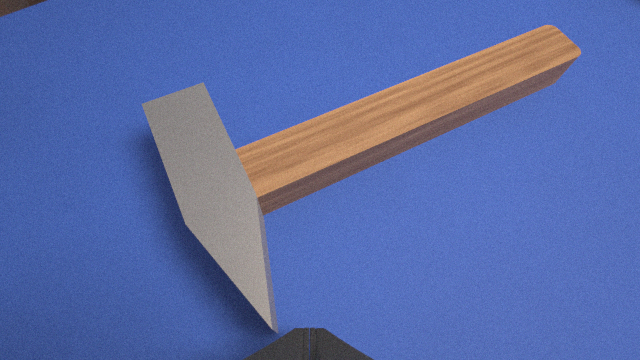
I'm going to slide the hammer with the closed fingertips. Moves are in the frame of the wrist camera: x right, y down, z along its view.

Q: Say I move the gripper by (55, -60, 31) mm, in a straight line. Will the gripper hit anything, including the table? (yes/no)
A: no
